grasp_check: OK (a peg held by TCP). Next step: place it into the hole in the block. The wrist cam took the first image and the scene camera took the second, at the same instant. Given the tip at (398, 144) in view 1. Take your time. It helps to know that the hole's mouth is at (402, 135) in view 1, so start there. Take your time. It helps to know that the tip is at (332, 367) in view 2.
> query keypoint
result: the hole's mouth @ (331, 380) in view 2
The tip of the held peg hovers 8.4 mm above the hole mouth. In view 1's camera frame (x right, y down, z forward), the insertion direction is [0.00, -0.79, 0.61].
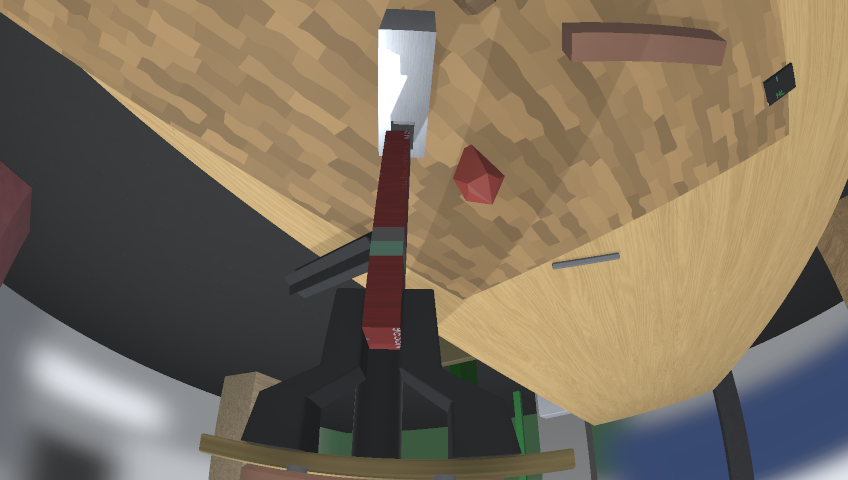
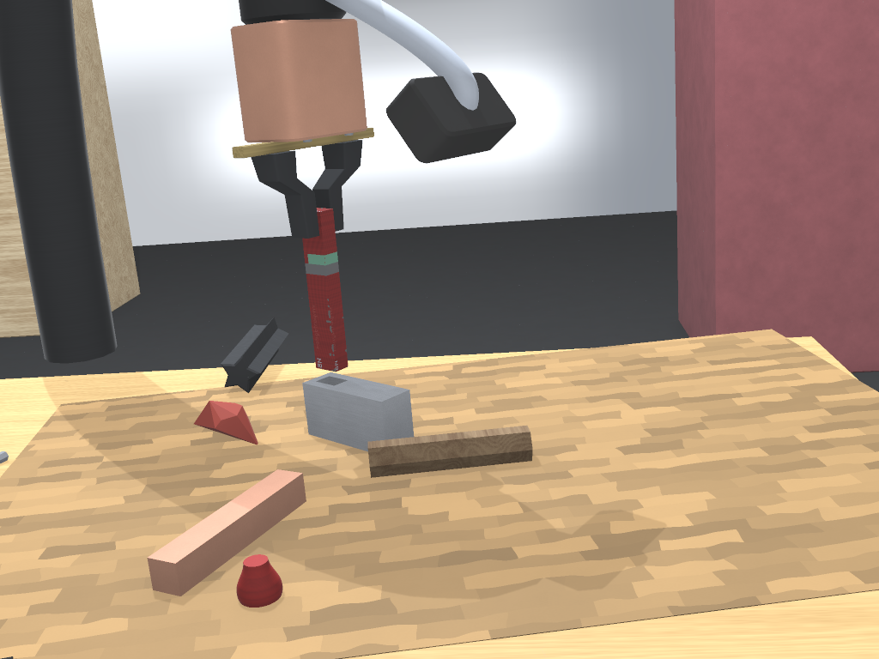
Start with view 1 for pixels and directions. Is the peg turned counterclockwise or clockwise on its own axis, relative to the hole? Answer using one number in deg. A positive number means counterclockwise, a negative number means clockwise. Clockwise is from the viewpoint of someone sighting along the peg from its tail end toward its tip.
4.4
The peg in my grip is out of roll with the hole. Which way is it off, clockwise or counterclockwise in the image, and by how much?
Counterclockwise, by 4.4°.
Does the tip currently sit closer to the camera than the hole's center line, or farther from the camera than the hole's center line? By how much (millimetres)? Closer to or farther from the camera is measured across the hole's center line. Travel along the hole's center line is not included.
closer, 0.2 mm
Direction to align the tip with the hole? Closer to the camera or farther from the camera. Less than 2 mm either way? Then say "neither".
neither
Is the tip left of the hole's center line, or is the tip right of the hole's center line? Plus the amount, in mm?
left, 1.4 mm
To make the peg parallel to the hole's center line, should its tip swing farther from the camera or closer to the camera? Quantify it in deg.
closer, 1.0°
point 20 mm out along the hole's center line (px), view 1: (400, 160)
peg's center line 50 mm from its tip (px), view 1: (391, 222)
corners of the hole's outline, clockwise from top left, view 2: (315, 381), (329, 376), (347, 380), (334, 385)
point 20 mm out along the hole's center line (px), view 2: (328, 349)
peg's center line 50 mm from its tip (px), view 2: (324, 288)
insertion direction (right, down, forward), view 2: [0.08, 0.96, 0.26]
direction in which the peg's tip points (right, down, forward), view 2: [0.07, 0.96, 0.27]
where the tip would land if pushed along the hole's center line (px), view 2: (333, 380)
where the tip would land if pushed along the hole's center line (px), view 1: (399, 134)
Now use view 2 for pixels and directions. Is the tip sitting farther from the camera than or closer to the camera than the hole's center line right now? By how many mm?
farther, 0.7 mm
